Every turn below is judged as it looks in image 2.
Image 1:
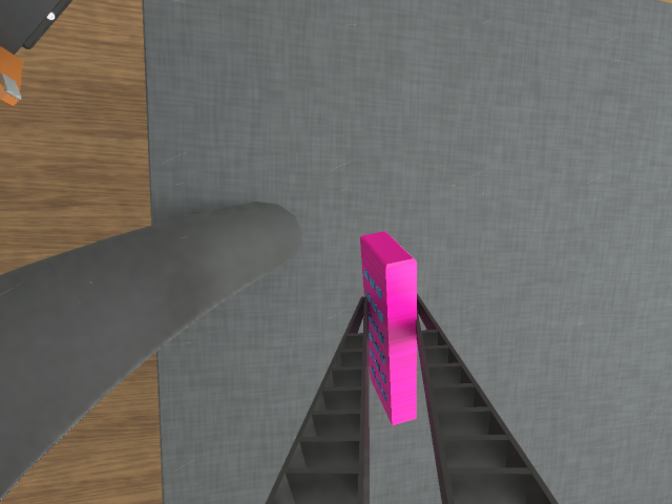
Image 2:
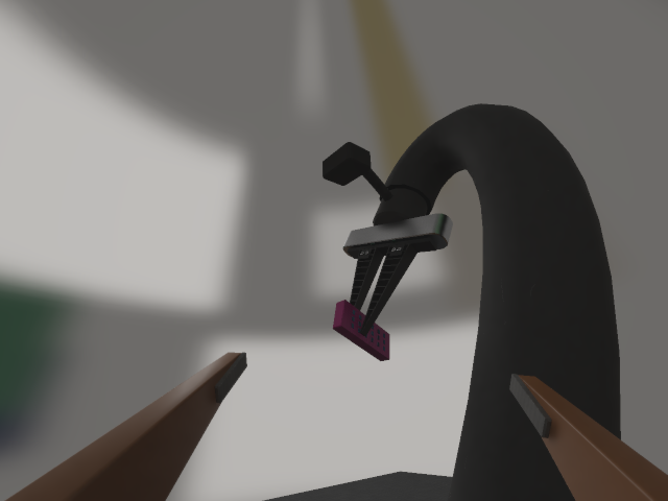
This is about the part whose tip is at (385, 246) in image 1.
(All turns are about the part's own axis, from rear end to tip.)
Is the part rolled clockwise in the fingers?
No
